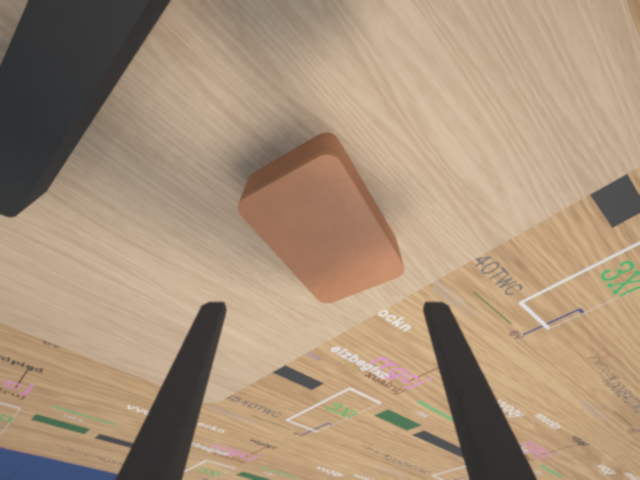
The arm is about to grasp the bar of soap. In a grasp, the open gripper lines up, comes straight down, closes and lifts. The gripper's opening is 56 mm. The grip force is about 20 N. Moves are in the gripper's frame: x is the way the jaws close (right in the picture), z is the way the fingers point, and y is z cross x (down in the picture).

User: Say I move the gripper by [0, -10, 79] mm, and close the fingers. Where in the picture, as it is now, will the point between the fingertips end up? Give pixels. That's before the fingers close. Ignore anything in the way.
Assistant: [323, 154]

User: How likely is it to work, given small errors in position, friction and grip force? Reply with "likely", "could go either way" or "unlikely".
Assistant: unlikely

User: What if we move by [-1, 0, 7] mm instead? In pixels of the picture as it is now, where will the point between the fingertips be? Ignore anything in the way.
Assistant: [321, 286]

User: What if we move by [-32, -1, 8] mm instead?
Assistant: [218, 281]

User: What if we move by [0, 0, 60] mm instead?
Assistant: [324, 195]

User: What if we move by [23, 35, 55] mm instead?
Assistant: [371, 264]

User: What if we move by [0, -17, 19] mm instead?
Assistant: [324, 216]

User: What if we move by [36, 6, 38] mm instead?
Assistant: [417, 237]

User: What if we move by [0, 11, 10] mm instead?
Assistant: [324, 304]

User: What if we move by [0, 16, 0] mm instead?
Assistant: [324, 338]
